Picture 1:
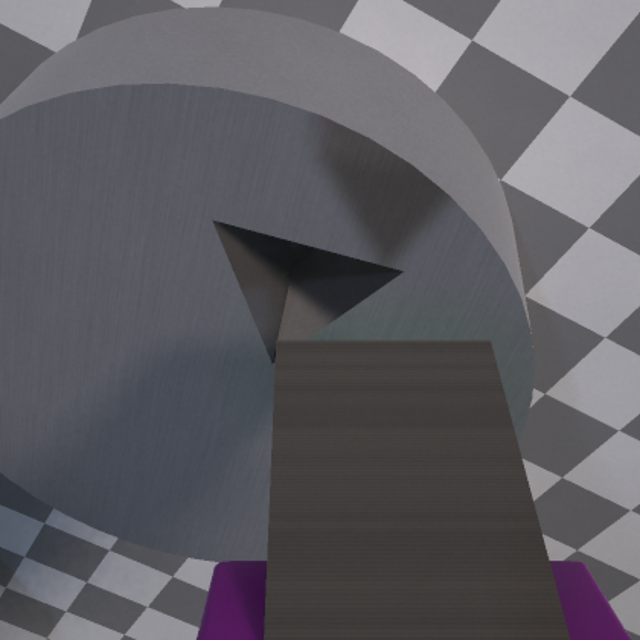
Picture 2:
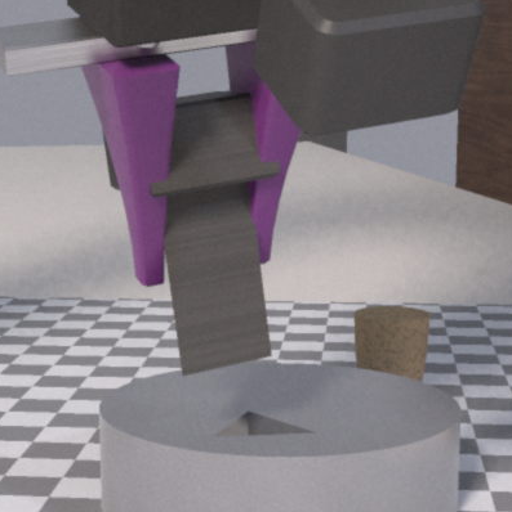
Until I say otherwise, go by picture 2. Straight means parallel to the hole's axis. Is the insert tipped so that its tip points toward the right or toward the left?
Its tip points toward the right.
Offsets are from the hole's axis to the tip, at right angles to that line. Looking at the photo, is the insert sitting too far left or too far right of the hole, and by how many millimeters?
Too far left, 10.0 mm
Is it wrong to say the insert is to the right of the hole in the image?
Yes
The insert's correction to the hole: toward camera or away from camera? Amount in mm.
Away from camera, 7.1 mm.
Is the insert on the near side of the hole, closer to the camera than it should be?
Yes
